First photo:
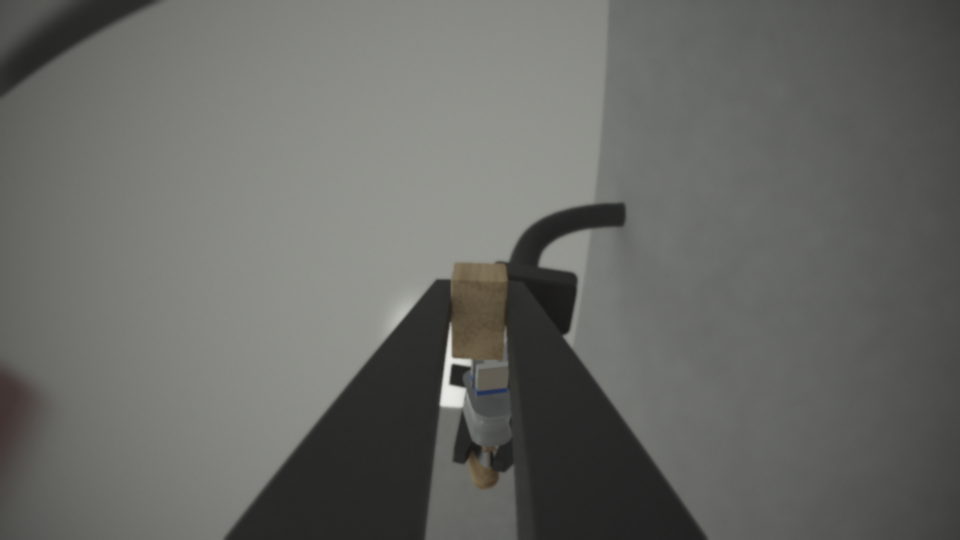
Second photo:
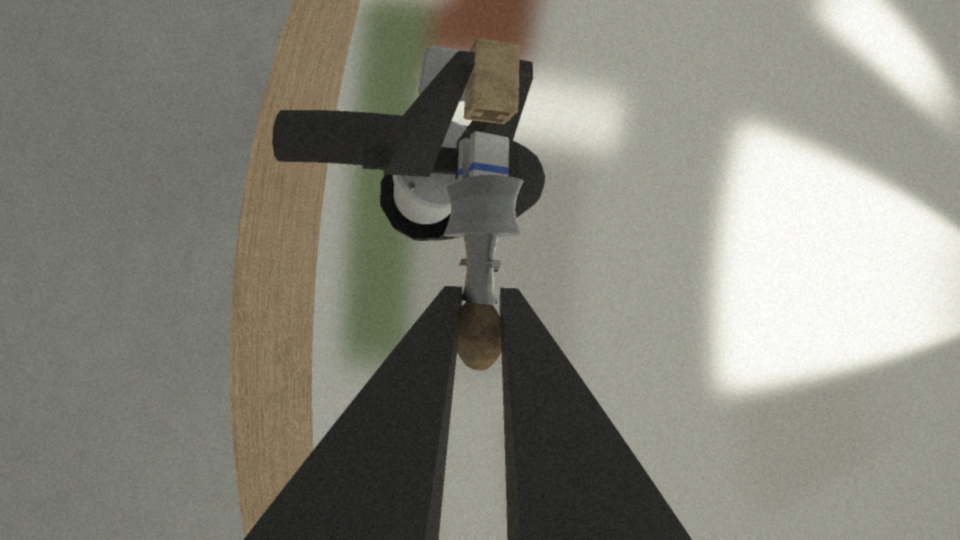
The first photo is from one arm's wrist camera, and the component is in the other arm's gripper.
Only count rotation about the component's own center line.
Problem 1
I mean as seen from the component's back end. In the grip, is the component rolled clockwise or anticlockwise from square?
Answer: Clockwise
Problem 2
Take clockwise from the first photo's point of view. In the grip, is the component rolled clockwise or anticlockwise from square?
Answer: Anticlockwise
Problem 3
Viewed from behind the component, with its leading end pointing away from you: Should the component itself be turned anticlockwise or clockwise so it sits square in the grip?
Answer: Anticlockwise
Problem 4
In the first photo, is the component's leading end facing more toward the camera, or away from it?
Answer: Toward
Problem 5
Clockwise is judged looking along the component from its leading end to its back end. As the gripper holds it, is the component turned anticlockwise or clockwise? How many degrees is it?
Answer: 27.3° anticlockwise
